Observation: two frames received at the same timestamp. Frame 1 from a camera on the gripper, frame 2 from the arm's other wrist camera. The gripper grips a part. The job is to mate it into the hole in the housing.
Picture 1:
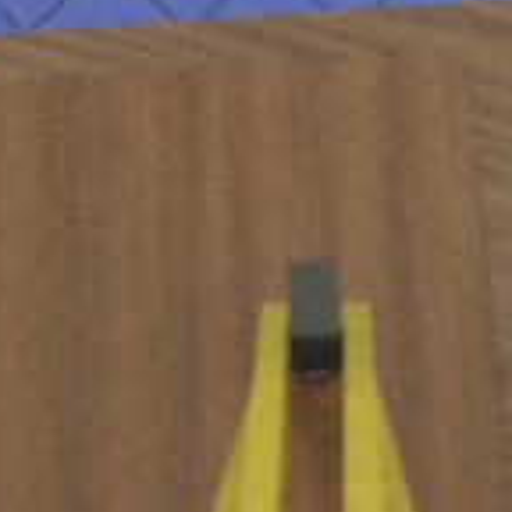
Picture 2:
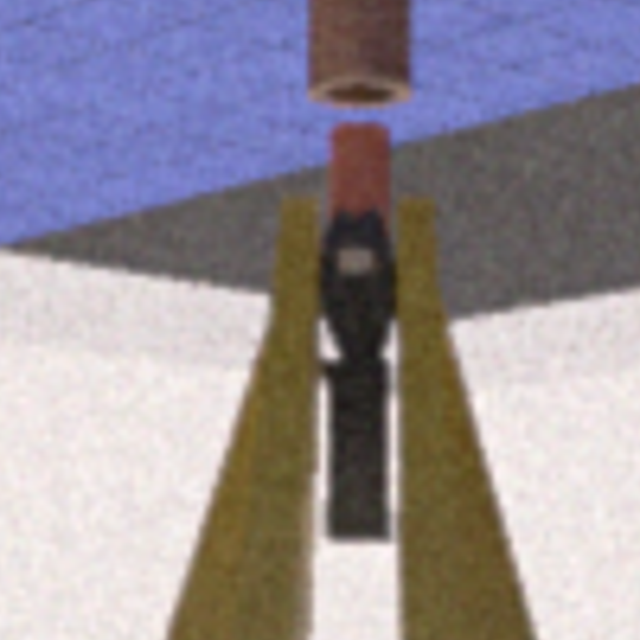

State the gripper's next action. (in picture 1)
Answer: It's lined up and straight, so guide it straight in.
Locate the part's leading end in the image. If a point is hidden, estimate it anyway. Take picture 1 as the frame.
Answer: (317, 357)
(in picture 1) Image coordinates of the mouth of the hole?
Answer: (318, 361)
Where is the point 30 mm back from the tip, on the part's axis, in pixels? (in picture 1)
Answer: (314, 305)
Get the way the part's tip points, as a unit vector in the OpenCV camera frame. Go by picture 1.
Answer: [0.00, 0.25, 0.97]
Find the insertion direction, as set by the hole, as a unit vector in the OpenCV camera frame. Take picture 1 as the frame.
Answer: [0.00, 0.25, 0.97]
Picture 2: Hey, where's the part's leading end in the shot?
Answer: (360, 128)
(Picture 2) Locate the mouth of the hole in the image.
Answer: (360, 94)
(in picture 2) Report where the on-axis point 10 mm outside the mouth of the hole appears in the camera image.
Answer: (359, 210)
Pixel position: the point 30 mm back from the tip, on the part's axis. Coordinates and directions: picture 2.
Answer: (359, 488)
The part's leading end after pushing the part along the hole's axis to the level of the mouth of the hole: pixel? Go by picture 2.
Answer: (360, 94)
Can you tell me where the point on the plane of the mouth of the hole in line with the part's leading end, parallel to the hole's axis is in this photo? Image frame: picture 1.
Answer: (318, 361)
